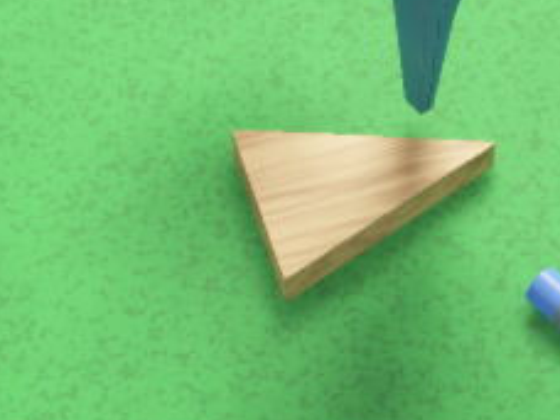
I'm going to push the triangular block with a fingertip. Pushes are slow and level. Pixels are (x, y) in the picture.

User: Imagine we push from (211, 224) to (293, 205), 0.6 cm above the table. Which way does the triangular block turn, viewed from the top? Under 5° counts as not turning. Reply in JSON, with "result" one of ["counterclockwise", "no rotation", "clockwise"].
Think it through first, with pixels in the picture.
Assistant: In the picture, it goes mostly right.
The center of mass is at (338, 194).
The push's line passes through the center of mass.
Pushing right, through the center of mass, slides it with almost no turn.
Answer: {"result": "no rotation"}
